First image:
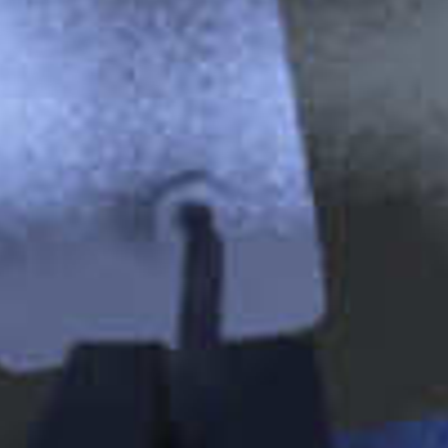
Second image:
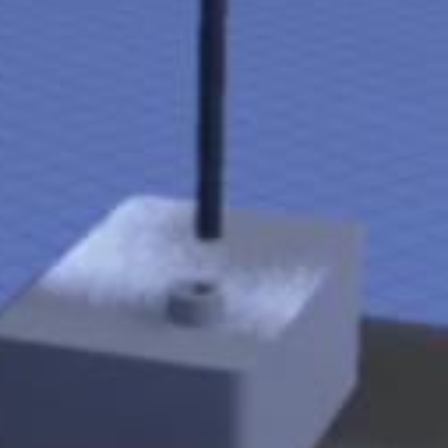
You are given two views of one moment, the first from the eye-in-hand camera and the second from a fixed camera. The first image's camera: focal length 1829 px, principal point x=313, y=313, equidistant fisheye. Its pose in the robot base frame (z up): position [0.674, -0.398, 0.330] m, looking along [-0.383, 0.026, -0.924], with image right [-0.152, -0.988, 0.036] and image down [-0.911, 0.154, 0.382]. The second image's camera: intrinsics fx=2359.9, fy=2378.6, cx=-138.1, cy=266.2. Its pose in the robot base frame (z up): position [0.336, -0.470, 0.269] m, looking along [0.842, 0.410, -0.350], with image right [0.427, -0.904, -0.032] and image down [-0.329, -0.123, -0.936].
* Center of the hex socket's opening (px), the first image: x=193, y=219
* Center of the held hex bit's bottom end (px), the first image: x=204, y=242
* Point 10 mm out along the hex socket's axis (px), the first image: x=190, y=254
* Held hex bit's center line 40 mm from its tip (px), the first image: x=194, y=422
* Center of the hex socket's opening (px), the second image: x=197, y=288
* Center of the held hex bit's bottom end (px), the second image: x=207, y=237
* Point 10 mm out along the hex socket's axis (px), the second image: x=198, y=216
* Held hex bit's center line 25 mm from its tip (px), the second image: x=211, y=49
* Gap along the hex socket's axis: 7.3 mm
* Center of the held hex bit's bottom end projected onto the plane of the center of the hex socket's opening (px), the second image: x=206, y=290
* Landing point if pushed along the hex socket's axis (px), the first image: x=206, y=217

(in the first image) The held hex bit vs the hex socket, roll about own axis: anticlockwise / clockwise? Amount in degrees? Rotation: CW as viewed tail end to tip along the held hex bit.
Can't tell exactly from this view: somewhere between 30° clockwise and 0°. I'd look again from closer, or from another side.

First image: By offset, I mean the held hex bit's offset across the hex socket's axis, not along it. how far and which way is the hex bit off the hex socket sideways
1.3 mm right

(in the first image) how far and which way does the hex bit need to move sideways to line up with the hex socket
1.3 mm left
